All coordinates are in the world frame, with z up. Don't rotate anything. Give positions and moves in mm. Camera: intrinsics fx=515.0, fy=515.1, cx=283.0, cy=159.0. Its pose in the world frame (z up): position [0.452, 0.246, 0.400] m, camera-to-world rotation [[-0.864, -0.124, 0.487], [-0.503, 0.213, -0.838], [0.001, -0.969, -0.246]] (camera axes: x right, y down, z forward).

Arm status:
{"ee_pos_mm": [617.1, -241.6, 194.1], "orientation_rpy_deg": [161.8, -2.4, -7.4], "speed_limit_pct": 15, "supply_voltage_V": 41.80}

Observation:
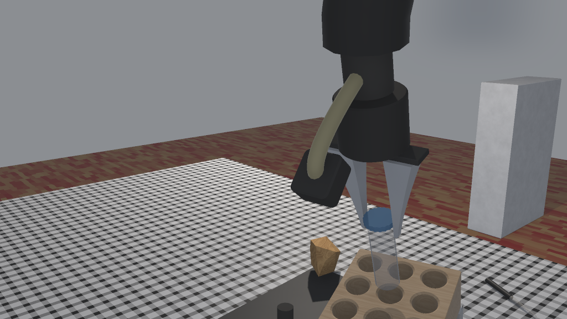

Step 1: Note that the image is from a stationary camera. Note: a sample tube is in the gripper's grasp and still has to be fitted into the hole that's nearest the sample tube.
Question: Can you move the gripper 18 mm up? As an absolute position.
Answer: [617.1, -241.6, 212.1]
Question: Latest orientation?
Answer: [161.8, -2.4, -7.4]
